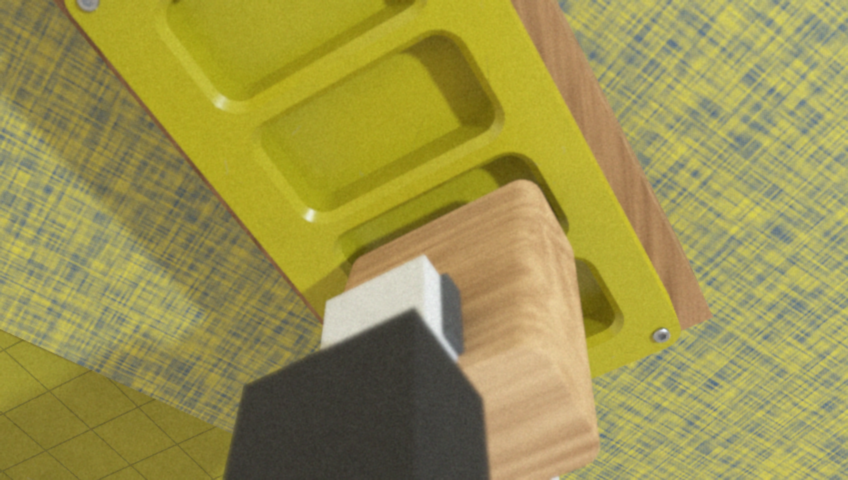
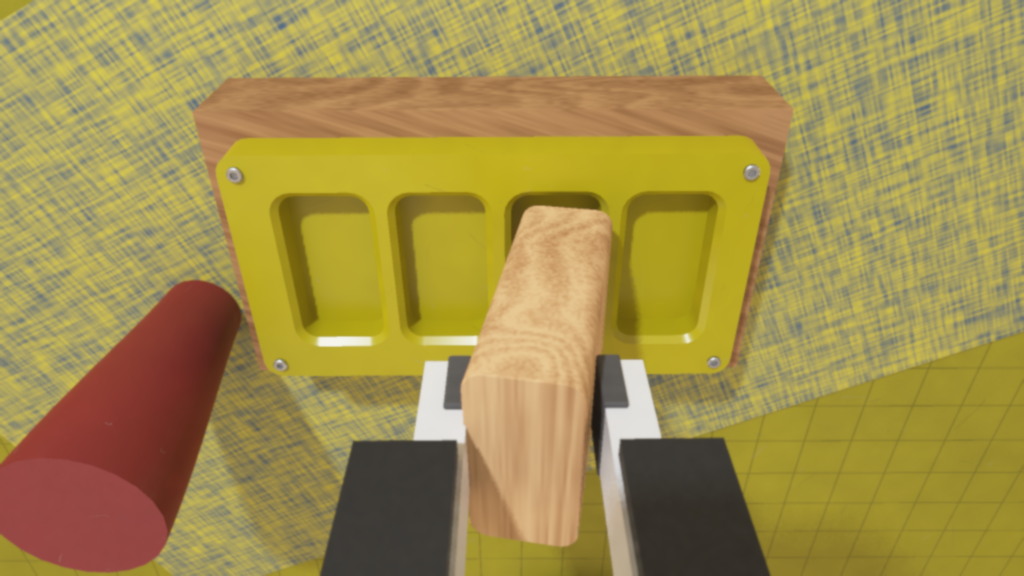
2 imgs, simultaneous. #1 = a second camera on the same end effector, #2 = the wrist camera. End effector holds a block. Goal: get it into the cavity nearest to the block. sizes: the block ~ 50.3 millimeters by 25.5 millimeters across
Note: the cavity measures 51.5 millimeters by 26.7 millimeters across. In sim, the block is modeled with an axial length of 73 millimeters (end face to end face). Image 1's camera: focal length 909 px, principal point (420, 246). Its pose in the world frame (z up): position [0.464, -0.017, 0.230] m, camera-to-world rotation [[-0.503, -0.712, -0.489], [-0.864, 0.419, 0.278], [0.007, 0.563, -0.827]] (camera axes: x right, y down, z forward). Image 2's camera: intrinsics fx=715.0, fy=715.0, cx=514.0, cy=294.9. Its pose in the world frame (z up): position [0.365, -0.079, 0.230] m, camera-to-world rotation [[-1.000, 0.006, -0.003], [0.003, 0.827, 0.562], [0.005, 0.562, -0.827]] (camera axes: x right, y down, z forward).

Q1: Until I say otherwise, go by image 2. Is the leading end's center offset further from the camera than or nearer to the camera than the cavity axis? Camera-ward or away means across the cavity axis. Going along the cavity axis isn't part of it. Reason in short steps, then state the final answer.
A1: Image 2: leading end at (564, 283), cavity at (554, 273)
Image 1: leading end at (461, 263), cavity at (449, 240)
Let g be the gap along the axis, d the offset away from image 2's camera, and s the offset to the right in image 2
s ≈ 2.6 mm
In image 2 it looks 3.2 mm out along the axis: 0.54 g + 0.84 d - 0.01 s = 3.2
In image 1 it looks 2.3 mm across the axis (right is positive): -0.84 d + 0.55 s = 2.3
Solving: g = 7.6 mm, d = -1.0 mm
=> nearer

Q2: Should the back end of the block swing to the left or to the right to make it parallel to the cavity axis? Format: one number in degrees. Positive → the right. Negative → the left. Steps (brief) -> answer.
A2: Leading end at (564, 283)
50 mm back along its center line: (539, 395)
If it were straight, that would be at (577, 397)
The difference has a component of 38.3 px to the left
At about 4.16 px/mm, that's 38.3 / 4.16 = 9.2 mm
Its back end leans asin(9.2 / 50) = 11° that way, so its leading end points to the right
=> 11

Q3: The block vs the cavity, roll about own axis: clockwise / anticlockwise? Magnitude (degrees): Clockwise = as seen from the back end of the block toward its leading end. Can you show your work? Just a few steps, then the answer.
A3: Across its leading end, its midline runs from (522, 279) to (607, 287)
Matched to the cavity, that would run from (522, 279) to (607, 287)
So it's rolled about 0°
=> 0°
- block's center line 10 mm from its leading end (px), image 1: (458, 282)
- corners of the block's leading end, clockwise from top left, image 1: (345, 263), (530, 172), (580, 262), (398, 344)
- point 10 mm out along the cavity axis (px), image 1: (451, 263)
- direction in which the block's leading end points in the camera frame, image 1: [0.09, -0.42, 0.90]
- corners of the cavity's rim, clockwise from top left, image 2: (510, 198), (603, 197), (593, 339), (511, 339)
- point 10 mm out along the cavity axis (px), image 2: (556, 291)
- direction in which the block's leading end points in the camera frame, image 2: [0.18, -0.56, 0.81]
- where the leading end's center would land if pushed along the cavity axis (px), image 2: (563, 269)
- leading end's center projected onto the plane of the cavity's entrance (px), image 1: (459, 245)

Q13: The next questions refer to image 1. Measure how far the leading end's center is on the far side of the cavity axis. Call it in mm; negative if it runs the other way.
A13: 1.6

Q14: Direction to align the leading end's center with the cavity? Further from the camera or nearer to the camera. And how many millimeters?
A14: 1.6 mm nearer
